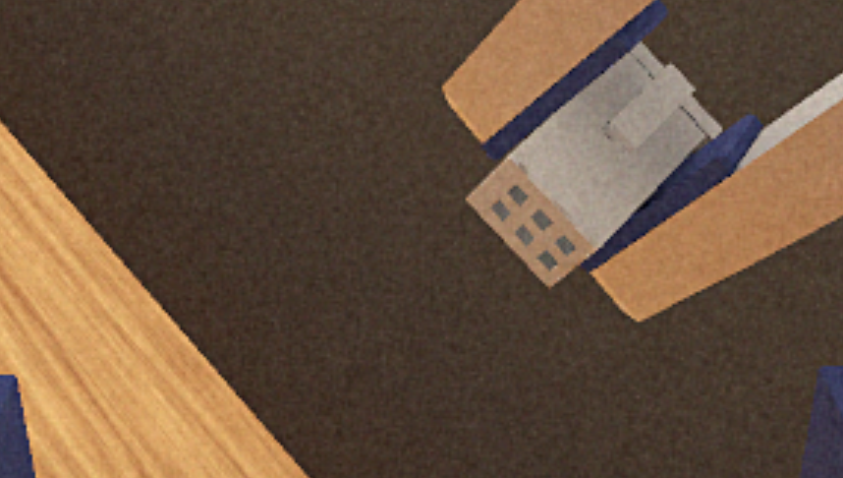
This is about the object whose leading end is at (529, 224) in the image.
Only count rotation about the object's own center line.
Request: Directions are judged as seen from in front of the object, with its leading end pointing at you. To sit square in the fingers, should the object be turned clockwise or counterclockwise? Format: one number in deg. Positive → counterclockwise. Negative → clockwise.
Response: -5
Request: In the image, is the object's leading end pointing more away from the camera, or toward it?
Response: Toward
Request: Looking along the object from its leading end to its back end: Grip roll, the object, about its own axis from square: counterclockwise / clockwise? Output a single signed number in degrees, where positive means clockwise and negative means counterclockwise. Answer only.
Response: -5
